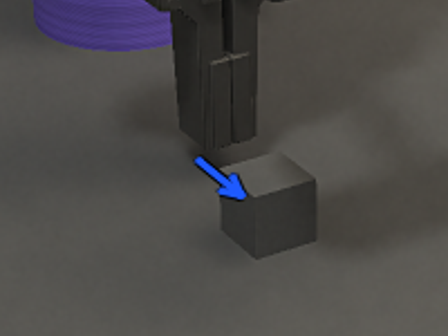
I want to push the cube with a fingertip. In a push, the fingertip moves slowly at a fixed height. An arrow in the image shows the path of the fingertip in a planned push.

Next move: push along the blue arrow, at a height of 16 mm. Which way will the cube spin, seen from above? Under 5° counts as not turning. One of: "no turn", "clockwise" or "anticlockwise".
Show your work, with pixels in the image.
The push goes from (198, 160) to (241, 195).
In the image, it goes mostly right.
The center of mass is at (268, 204). Projected to the push's height, it's at (267, 192).
The push's line passes below the center of mass.
Pushing right, below the center of mass, turns it counterclockwise.
Answer: anticlockwise
